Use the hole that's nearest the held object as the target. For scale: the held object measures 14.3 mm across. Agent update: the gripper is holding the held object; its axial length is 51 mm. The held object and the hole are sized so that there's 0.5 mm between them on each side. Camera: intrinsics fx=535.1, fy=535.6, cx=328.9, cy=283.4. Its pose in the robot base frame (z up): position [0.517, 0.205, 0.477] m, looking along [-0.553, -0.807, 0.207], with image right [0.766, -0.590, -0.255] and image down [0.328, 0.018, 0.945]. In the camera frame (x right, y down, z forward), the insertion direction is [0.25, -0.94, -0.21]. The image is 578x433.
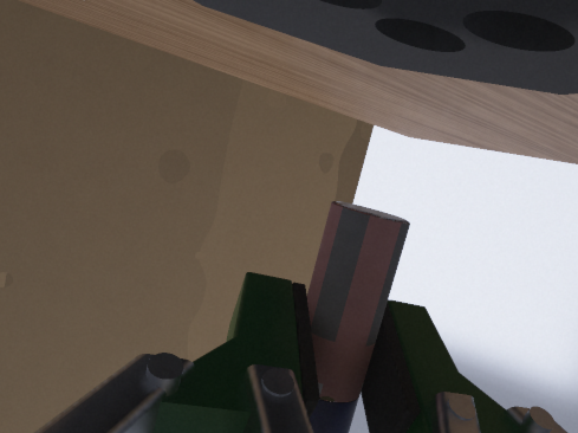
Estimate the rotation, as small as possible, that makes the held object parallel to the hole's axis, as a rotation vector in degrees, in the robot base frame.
[0, 0, 0]

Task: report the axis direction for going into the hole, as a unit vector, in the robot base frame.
[0.00, 0.00, -1.00]

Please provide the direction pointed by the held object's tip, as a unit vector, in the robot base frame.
[0.00, 0.00, -1.00]

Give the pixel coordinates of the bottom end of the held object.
(371,210)

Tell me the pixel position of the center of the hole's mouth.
(419,36)

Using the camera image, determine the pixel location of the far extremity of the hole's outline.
(416,47)

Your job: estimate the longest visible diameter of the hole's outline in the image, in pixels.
93 px

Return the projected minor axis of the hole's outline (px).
25 px

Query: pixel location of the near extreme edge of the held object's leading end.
(370,213)

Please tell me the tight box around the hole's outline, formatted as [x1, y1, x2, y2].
[375, 18, 465, 52]

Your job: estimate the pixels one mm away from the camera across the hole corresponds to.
1.7

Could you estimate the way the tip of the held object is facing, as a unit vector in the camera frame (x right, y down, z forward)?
[0.25, -0.94, -0.21]

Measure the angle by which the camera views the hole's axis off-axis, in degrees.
76 deg

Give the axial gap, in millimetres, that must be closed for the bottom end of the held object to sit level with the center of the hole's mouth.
29.3 mm

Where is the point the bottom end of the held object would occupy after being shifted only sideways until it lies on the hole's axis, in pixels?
(371,210)

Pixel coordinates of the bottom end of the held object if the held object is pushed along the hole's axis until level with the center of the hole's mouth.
(419,36)
